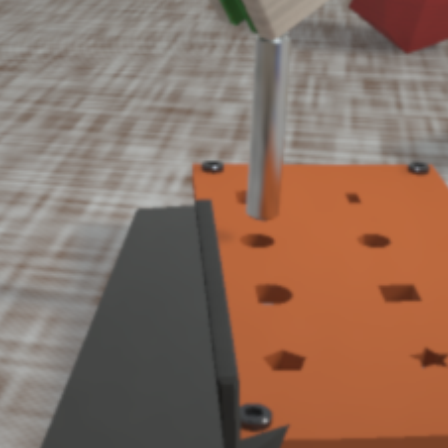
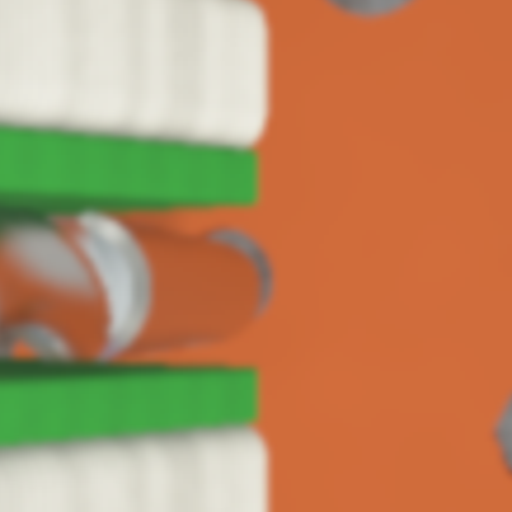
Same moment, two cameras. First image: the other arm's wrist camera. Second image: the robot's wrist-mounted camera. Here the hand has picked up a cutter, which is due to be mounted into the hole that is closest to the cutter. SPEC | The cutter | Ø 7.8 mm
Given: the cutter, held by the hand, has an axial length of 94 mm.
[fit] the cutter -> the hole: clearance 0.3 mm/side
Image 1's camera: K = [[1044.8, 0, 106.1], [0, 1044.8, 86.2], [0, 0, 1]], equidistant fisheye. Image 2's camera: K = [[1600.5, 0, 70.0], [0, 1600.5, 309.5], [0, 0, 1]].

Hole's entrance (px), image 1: (257, 240)
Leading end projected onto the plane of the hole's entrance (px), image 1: (260, 241)
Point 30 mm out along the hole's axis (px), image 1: (263, 118)
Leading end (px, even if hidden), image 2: (211, 291)
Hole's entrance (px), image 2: (220, 280)
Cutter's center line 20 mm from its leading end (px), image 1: (267, 133)
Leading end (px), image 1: (262, 215)
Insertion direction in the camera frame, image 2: [0.26, -0.01, 0.96]

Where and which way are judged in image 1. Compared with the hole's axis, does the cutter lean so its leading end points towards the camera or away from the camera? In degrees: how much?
1° towards
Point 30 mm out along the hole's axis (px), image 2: (136, 276)
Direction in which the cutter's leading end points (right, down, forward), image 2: [0.25, -0.01, 0.97]
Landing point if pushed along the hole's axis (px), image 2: (226, 291)

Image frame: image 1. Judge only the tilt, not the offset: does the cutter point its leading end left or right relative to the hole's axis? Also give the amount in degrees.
1° left
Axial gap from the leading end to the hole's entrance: 6.6 mm

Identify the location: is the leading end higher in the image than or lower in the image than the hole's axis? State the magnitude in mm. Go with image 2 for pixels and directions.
0.9 mm lower

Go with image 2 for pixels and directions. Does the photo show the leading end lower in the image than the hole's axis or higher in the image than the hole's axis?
Lower

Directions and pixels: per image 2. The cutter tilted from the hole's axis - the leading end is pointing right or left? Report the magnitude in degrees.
1° left
